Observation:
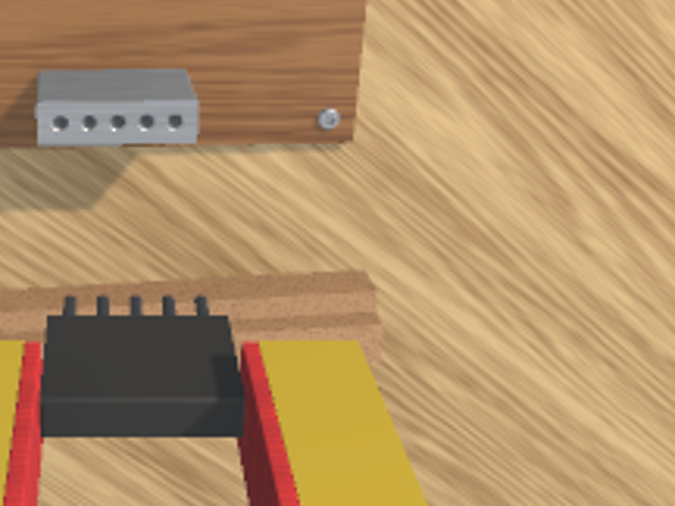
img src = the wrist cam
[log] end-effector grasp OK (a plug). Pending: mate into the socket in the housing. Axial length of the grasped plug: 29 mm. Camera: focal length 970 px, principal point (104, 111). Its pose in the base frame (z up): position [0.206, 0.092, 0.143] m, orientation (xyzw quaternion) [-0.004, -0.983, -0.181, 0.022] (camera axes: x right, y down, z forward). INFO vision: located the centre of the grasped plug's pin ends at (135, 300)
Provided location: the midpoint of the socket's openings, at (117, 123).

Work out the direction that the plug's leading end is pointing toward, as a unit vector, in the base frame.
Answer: [-0.04, 0.00, -1.00]

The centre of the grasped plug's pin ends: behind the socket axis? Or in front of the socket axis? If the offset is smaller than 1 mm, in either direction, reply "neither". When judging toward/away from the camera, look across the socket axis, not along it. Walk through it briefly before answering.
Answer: Leading end at (135, 300), socket at (117, 123)
Gap along the axis ≈ 28.9 mm
Pushed straight in, it lands at (123, 215)
Its miss has a component of 92.6 px away from the viewer
Scale that way ≈ 5.05 px/mm
Offset = 92.6 / 5.05 = 18.3 mm
So: behind

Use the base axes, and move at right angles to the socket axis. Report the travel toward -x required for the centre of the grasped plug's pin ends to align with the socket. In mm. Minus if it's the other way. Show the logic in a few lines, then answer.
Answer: Move to the right ≈ 1.4 mm, along [-0.99, -0.14, 0.00]
Move away from the viewer ≈ -18.4 mm, along [-0.14, 0.99, 0.00]
x: 1.4 × -0.99 + -18.4 × -0.14 = 1.2 mm
So: -1.2

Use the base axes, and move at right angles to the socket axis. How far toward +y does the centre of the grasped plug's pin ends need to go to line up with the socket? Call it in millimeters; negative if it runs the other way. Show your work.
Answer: Move to the right ≈ 1.4 mm, along [-0.99, -0.14, 0.00]
Move away from the viewer ≈ -18.4 mm, along [-0.14, 0.99, 0.00]
y: 1.4 × -0.14 + -18.4 × 0.99 = -18.4 mm
So: -18.4

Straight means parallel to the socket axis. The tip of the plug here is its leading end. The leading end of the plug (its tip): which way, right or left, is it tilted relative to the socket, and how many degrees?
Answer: Right, 3°

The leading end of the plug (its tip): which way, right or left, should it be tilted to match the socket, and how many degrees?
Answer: Left, 3°
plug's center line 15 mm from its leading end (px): (138, 357)
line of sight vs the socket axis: 22 degrees
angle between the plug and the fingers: 0 degrees
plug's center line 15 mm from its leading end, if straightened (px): (143, 357)
